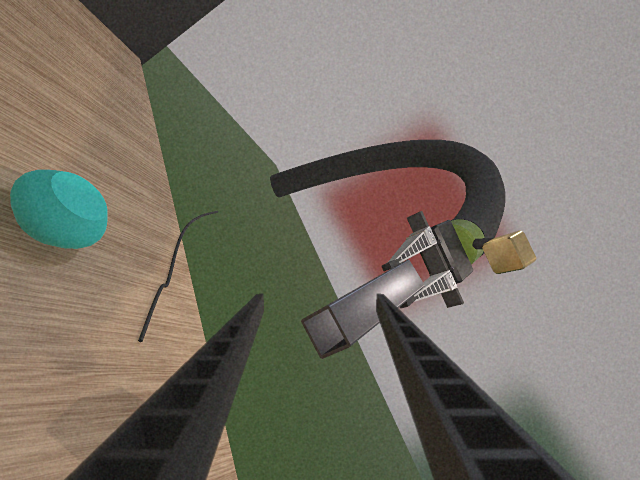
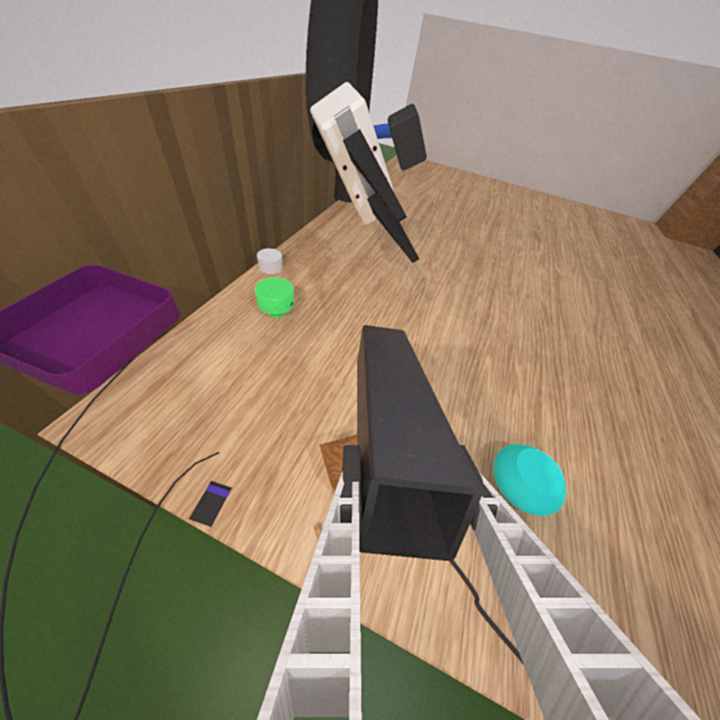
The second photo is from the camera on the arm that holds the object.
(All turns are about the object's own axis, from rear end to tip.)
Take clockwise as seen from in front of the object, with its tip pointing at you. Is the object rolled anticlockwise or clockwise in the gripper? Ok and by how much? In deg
Anticlockwise, 8.0 degrees
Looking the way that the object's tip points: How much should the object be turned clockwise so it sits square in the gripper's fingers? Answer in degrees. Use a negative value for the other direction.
-8.0
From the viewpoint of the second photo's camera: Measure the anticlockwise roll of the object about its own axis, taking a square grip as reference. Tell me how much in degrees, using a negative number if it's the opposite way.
-8.0
